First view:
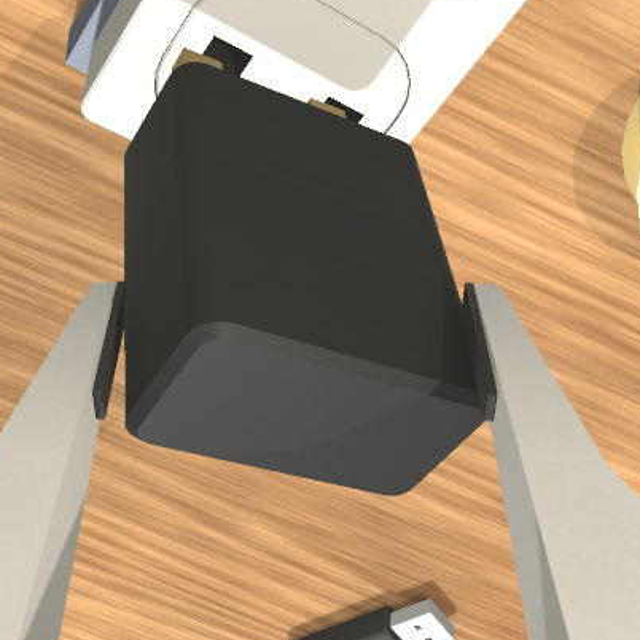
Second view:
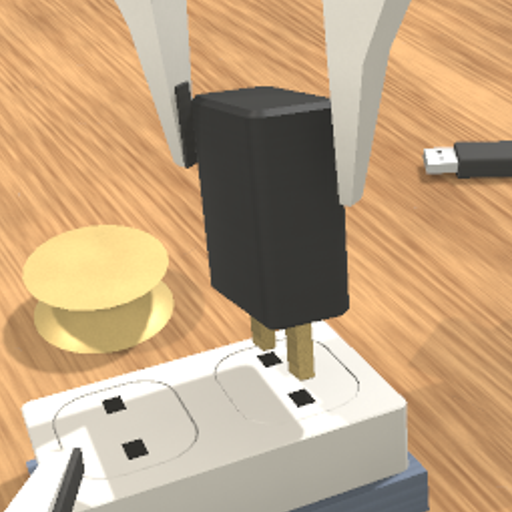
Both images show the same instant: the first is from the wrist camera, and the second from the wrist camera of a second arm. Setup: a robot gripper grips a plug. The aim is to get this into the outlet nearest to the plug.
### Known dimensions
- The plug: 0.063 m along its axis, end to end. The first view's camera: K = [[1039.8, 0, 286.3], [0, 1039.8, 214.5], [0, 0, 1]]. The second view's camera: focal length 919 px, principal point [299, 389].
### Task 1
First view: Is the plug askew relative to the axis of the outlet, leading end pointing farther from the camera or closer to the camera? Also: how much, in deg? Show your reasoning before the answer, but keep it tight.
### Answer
If it were straight, the plug would be seen about 30° from end-on
It's seen about 37° from end-on
Its tail end leans 37 - 30 = 7° farther from the camera, so its leading end points closer to the camera
Final answer: closer, 7°
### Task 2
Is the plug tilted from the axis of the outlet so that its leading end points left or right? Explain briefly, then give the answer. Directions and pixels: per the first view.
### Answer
Leading end at [260, 87]
50 mm back along its center line: [300, 335]
If it were straight, that would be at [278, 301]
The difference has a component of 18.9 px right
At about 8.44 px/mm, that's 18.9 / 8.44 = 2.2 mm
Its tail end leans asin(2.2 / 50) = 3° that way, so its leading end points left
Final answer: left
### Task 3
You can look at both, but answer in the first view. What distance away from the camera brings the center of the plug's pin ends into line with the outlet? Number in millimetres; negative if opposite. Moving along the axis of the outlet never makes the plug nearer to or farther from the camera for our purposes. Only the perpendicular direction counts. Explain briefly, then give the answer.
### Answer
The first view: leading end at [260, 87], outlet at [283, 87]
The second view: leading end at [282, 360], outlet at [284, 377]
Let g be the gap along the axis, d the offset away from the first view's camera, and s the offset to the right in the first view
s ≈ -3.7 mm
In the first view it looks -0.4 mm out along the axis: 0.5 g + 0.87 d + 0.02 s = -0.4
In the second view it looks 4.3 mm out along the axis: 0.85 g + 0.43 d + 0.29 s = 4.3
Solving: g = 9.2 mm, d = -5.7 mm
Final answer: 5.7
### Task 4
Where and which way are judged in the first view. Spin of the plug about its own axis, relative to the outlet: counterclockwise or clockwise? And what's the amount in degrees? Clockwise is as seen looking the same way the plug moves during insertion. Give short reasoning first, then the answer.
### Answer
Across its leading end, its midline runs from [177, 55] to [337, 118]
Matched to the outlet, that would run from [180, 51] to [334, 121]
So it's rolled about 3° counterclockwise
Final answer: counterclockwise, 3°
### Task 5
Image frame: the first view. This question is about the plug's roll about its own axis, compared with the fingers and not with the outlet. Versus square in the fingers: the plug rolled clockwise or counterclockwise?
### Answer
clockwise
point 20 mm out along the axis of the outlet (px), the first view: [291, 154]
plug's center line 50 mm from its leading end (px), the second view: [265, 157]
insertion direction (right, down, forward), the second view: [0.09, 0.84, 0.53]
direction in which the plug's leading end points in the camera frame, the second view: [0.07, 0.90, 0.42]
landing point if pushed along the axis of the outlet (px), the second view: [286, 391]
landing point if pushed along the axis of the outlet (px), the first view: [258, 59]
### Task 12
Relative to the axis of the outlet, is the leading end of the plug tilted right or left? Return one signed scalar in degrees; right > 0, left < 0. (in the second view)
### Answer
-2
